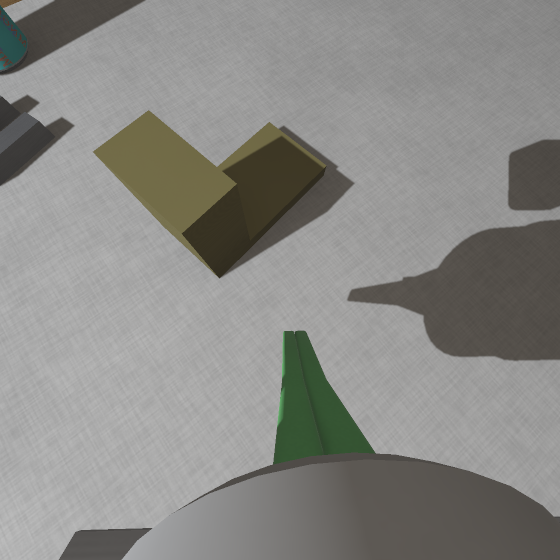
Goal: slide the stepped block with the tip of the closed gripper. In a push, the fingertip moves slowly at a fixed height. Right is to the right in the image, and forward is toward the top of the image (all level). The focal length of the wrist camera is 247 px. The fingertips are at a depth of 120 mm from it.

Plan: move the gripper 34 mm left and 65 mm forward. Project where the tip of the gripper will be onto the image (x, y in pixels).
(231, 214)

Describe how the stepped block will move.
It slides along with almost no turn.
